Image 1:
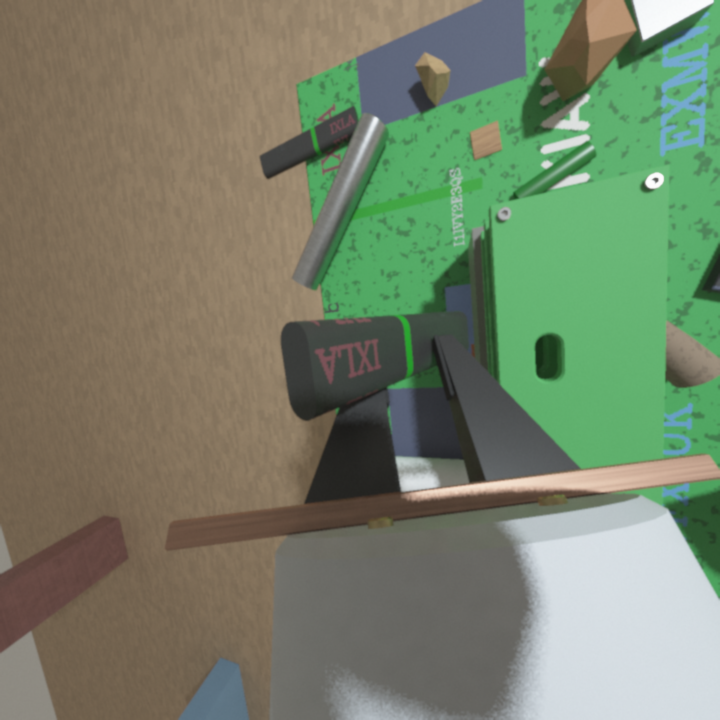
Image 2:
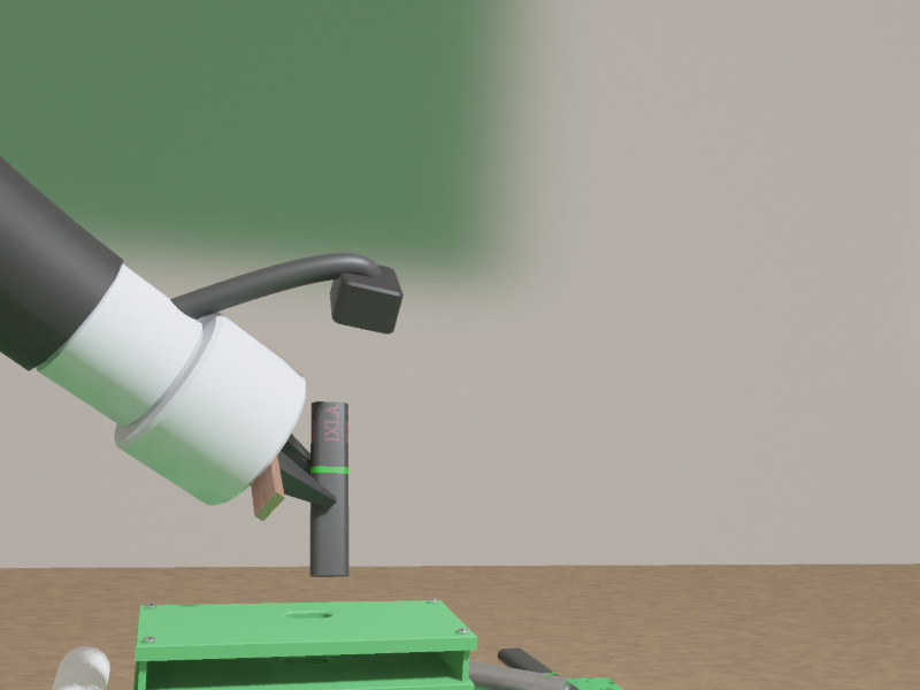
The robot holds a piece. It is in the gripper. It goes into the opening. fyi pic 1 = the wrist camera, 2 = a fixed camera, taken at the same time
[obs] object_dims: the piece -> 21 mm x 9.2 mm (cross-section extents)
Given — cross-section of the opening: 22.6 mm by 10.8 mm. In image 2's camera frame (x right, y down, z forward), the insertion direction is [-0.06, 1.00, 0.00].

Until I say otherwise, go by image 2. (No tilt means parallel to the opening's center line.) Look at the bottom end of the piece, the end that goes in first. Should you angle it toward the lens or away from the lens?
away
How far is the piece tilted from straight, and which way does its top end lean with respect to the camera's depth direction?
20 degrees, top end away from the camera
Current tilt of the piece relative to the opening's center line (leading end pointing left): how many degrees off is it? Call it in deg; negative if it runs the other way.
-3
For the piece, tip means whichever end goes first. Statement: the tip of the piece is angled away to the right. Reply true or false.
true
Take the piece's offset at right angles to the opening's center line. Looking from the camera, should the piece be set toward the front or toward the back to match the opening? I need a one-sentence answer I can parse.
It should be set toward the front.
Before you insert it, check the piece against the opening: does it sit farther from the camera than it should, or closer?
Farther
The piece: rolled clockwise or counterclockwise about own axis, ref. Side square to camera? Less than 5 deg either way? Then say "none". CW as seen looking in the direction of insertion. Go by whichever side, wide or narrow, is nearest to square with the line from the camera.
Counterclockwise
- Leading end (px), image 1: (458, 333)
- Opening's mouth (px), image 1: (548, 358)
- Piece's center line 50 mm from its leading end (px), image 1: (406, 345)
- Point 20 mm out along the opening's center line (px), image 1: (565, 365)
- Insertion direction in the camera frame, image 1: [0.31, -0.15, 0.94]
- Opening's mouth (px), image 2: (308, 614)
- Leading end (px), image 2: (329, 576)
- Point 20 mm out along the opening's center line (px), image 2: (310, 573)
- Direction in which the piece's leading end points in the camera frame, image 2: [0.04, 0.94, -0.34]
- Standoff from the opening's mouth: 9.0 mm
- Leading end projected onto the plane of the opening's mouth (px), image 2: (328, 592)
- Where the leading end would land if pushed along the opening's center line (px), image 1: (457, 332)
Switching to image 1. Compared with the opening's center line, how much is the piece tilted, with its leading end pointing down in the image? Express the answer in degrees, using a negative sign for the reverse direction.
-2
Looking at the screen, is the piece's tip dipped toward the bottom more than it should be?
No
